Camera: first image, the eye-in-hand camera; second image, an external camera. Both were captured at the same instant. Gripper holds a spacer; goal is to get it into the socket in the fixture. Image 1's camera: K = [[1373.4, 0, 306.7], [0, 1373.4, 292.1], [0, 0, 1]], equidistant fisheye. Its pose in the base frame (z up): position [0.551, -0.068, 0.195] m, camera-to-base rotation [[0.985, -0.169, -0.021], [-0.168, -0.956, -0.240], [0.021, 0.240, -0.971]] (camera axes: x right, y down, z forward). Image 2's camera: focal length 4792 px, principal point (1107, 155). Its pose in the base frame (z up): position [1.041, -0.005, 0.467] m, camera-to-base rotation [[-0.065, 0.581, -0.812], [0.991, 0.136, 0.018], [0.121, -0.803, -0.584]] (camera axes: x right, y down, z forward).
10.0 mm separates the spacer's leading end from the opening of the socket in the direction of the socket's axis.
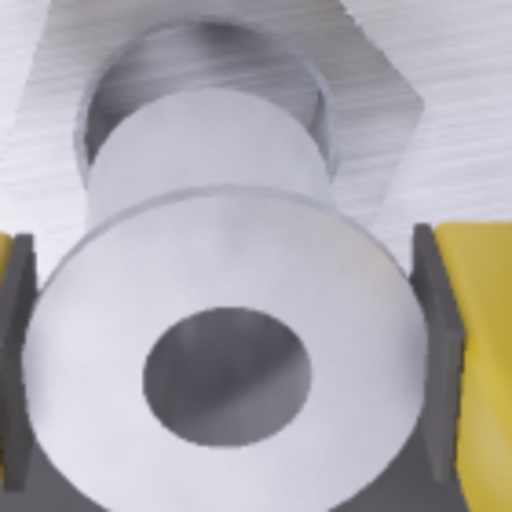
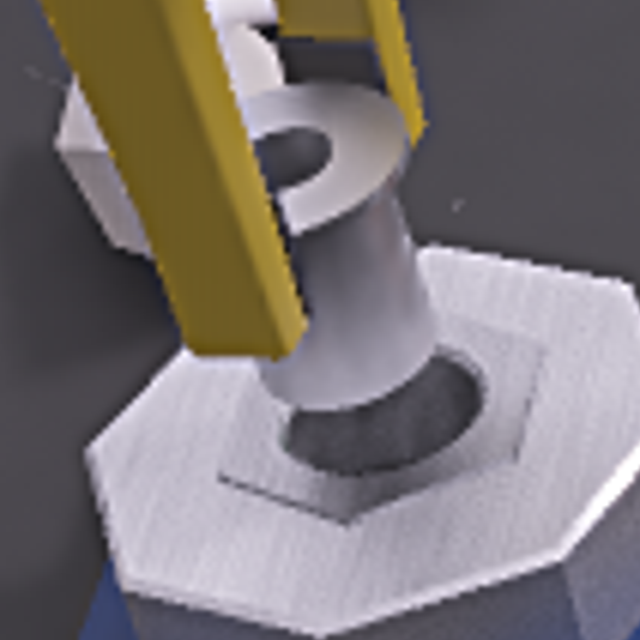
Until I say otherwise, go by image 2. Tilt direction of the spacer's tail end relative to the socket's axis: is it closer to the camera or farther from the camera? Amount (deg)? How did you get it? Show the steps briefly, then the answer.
Leading end at (349, 349)
30 mm back along its center line: (286, 175)
If it were straight, that would be at (297, 168)
The difference has a component of 2.8 px closer to the camera
At about 4.14 px/mm, that's 2.8 / 4.14 = 0.7 mm
Its tail end leans asin(0.7 / 30) = 1° that way, so its leading end points farther from the camera
=> 1° closer
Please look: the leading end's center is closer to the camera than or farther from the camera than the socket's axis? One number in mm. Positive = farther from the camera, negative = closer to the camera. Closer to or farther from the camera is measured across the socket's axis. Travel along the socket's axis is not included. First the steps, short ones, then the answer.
Image 2: leading end at (349, 349), socket at (382, 407)
Image 1: leading end at (208, 201), socket at (207, 143)
Let g be the gap along the axis, d the offset away from image 2's camera, and s the offset to the right in image 2
s ≈ -2.0 mm
In image 2 it looks 8.7 mm out along the axis: 0.81 g + 0.58 d = 8.7
In image 1 it looks 0.1 mm across the axis (right is positive): -0.85 d - 0.52 s = 0.1
Solving: g = 9.9 mm, d = 1.1 mm
=> 1.1
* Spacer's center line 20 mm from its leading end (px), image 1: (219, 301)
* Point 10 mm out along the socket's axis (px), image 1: (207, 181)
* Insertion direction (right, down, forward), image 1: [-0.06, -0.48, 0.88]
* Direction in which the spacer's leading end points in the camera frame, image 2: [0.18, 0.78, 0.60]
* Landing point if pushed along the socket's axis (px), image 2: (366, 407)
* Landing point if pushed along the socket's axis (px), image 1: (208, 163)
